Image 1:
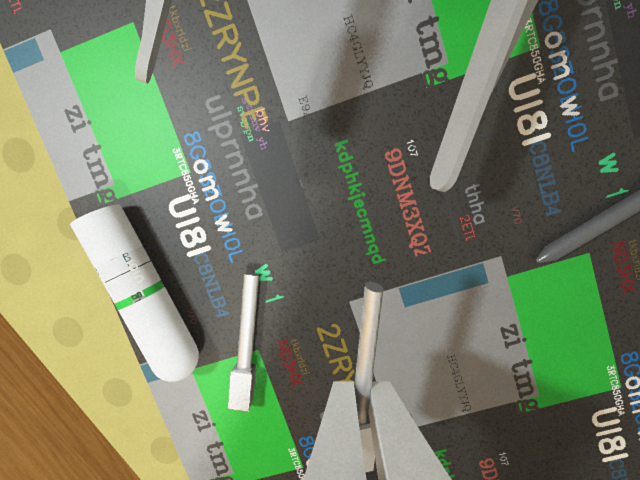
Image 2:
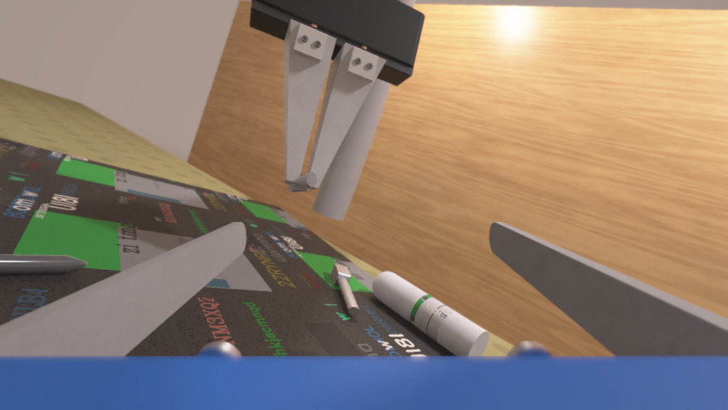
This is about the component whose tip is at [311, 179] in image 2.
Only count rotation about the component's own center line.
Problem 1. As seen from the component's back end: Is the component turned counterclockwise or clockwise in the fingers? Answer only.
Clockwise
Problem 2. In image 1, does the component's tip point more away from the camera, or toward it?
Toward
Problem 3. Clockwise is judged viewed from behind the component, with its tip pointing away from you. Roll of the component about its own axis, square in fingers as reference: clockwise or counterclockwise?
Clockwise
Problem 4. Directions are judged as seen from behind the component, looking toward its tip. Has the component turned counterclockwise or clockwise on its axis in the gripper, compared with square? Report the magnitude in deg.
Clockwise, 17 deg
